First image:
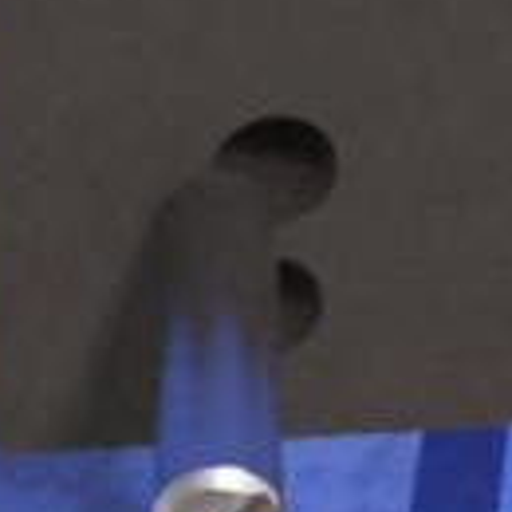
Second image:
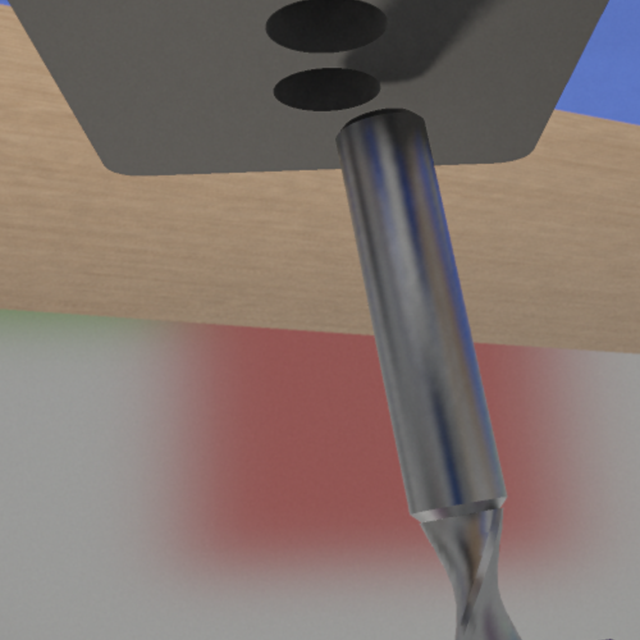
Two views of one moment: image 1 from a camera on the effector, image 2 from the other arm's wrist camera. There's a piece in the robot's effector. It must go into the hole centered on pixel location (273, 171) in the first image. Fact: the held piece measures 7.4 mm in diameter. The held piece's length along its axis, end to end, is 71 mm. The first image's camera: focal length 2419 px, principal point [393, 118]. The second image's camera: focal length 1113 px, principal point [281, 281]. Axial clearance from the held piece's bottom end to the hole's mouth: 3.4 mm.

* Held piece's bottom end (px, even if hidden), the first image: [221, 211]
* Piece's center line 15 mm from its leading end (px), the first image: [219, 346]
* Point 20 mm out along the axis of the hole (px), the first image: [326, 348]
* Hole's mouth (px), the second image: [326, 90]
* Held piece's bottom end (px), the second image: [378, 123]
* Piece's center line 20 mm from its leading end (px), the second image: [428, 361]
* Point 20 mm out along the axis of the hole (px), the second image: [335, 326]
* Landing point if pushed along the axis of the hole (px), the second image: [376, 84]
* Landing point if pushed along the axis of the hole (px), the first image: [213, 183]
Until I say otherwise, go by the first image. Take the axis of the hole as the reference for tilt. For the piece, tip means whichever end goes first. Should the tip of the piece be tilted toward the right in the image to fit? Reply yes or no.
no
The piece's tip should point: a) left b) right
a
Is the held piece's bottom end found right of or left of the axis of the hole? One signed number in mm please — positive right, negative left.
-4.2
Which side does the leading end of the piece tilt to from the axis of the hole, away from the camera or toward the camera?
Away
